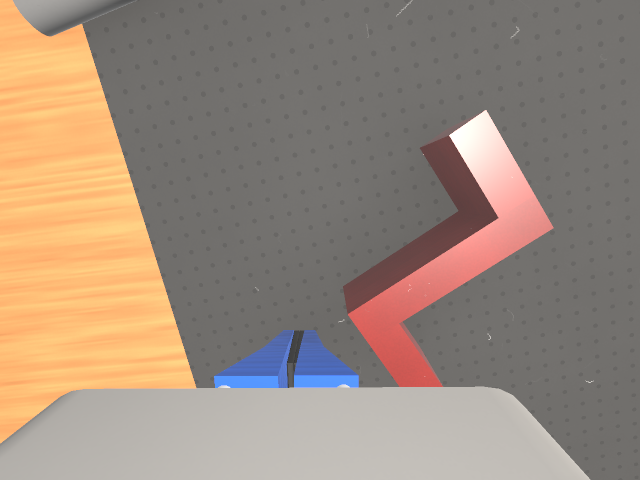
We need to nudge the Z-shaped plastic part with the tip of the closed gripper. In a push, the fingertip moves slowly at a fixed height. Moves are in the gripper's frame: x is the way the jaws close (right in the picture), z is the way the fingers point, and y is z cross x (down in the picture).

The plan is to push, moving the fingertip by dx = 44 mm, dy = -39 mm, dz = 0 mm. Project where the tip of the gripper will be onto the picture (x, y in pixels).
(400, 260)

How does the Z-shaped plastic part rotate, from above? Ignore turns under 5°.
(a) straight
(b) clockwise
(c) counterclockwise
b
